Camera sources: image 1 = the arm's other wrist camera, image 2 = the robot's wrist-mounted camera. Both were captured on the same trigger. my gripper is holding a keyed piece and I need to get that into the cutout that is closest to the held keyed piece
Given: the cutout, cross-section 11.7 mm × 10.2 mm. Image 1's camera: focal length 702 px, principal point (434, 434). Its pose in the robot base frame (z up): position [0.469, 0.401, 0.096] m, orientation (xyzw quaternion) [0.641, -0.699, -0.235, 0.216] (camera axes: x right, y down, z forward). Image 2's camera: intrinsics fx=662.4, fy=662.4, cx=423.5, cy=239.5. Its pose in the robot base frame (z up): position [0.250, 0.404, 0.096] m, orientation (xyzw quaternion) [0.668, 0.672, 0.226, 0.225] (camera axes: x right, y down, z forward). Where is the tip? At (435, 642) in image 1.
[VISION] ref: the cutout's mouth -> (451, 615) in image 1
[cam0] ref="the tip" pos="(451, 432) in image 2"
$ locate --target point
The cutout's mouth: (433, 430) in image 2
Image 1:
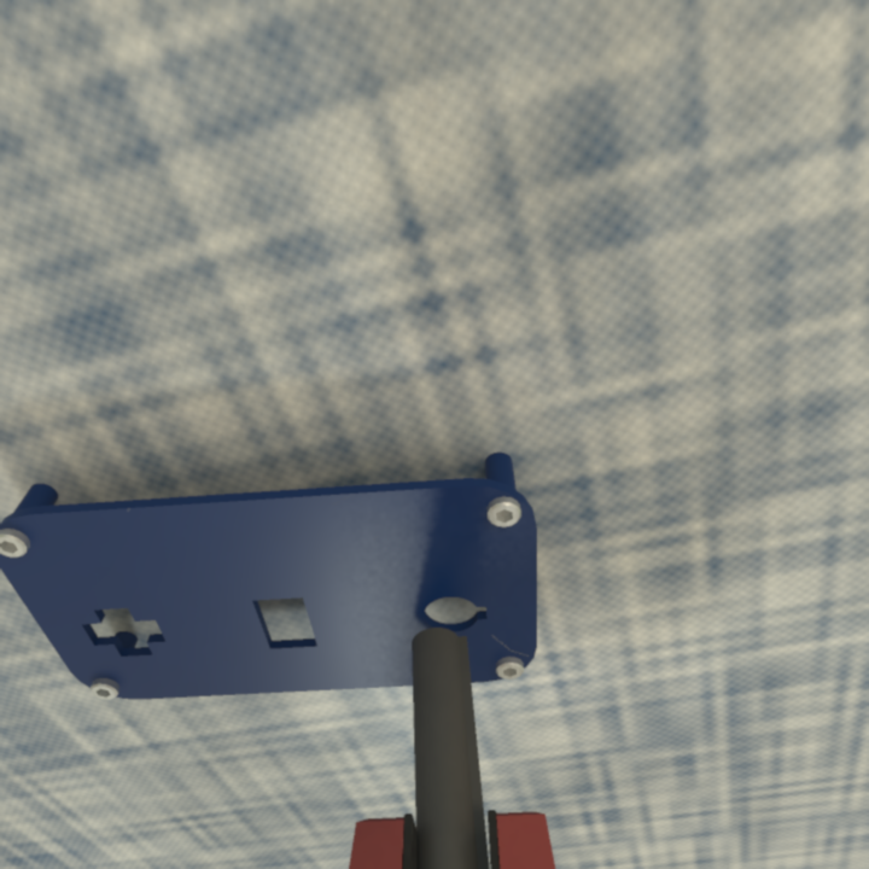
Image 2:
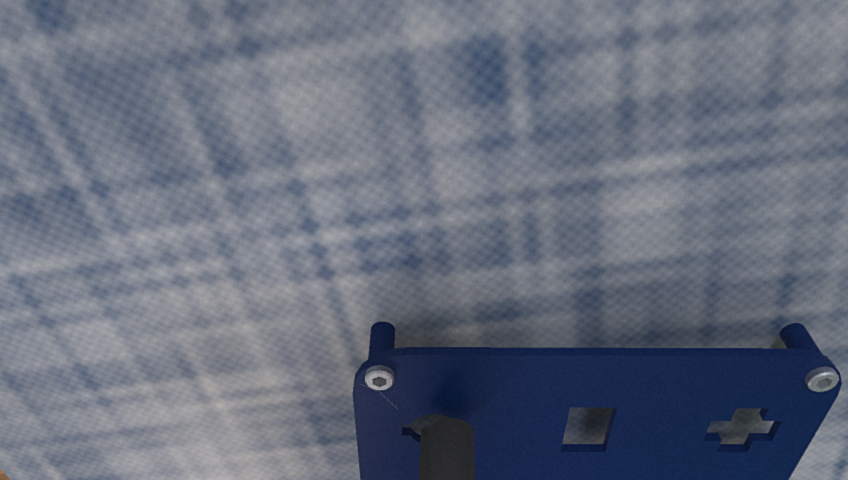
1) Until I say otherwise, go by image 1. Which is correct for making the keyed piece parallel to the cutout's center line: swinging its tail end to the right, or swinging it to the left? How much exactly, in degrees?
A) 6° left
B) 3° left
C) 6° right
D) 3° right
B
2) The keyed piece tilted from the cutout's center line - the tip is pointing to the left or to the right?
left
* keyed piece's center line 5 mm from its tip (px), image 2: (450, 454)
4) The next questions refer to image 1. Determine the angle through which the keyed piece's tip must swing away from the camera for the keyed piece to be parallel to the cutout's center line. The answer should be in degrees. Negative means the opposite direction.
0
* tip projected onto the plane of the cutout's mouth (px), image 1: (435, 628)
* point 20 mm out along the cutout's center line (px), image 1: (453, 713)
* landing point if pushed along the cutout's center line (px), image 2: (450, 418)
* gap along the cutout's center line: 3 mm
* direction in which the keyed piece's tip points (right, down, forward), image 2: [0.05, -0.60, 0.80]
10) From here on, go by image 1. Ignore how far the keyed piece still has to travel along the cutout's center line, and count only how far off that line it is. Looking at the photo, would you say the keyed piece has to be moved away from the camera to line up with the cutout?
No
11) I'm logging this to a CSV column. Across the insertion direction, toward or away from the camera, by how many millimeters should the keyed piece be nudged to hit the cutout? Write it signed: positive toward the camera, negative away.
4
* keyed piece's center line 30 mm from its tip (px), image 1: (444, 807)
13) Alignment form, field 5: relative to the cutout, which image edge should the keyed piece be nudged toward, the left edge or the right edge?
Right edge
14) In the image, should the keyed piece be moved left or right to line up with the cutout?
Right
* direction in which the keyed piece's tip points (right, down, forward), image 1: [-0.05, -0.60, 0.80]
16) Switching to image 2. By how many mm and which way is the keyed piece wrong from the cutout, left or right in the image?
3 mm right
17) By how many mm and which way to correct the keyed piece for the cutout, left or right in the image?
3 mm left
